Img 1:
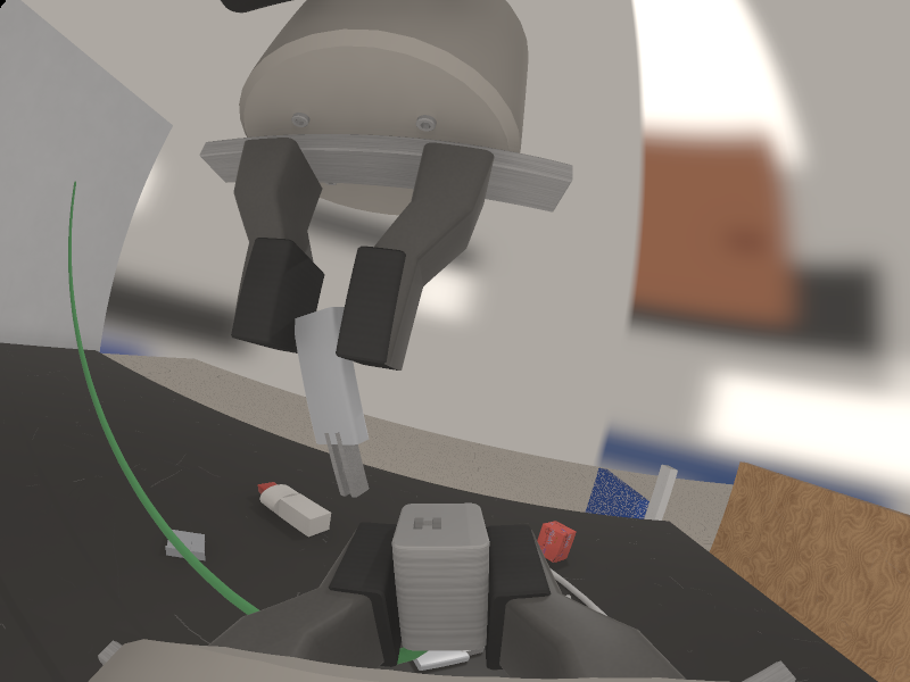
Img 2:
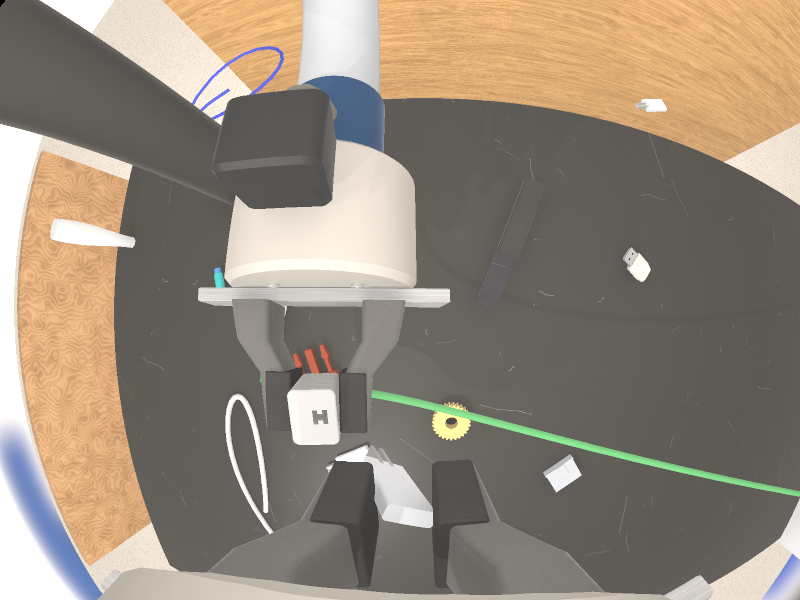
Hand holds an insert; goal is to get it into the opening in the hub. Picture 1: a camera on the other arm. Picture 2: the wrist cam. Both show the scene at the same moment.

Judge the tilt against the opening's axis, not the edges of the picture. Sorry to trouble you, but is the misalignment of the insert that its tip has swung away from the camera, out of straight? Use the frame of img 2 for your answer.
Yes

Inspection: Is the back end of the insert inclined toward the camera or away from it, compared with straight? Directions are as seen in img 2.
The back end is inclined 6° toward the camera.

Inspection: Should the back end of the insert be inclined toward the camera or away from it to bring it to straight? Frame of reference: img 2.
The back end should be inclined 6° away from the camera.

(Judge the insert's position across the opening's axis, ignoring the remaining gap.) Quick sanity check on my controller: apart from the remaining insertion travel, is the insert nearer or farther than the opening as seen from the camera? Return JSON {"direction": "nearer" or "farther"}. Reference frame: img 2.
{"direction": "farther"}

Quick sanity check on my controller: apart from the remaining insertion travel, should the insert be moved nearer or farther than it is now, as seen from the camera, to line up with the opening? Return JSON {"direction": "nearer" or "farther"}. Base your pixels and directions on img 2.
{"direction": "nearer"}

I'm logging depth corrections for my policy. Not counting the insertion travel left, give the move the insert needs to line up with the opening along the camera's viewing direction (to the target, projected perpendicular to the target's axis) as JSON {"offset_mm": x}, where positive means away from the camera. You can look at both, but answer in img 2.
{"offset_mm": -12.0}

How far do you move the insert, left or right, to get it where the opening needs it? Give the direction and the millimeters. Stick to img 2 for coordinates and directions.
22.0 mm left

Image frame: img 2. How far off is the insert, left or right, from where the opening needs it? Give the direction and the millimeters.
22.0 mm right

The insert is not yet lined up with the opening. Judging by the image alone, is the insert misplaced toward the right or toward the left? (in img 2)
Toward the right

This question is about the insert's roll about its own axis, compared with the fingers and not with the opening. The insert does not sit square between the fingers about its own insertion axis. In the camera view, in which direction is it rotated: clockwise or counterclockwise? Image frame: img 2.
Clockwise

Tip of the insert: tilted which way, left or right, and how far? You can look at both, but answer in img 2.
9° to the left

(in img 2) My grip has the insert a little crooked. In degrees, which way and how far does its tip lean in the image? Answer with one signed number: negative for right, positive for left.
9°

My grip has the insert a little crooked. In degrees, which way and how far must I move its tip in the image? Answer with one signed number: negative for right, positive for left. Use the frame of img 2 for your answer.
-9°

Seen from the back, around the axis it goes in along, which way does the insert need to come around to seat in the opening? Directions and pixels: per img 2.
Counterclockwise

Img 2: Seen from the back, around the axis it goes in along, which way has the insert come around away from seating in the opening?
Clockwise

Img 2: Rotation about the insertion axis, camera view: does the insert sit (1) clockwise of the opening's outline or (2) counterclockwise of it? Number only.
1
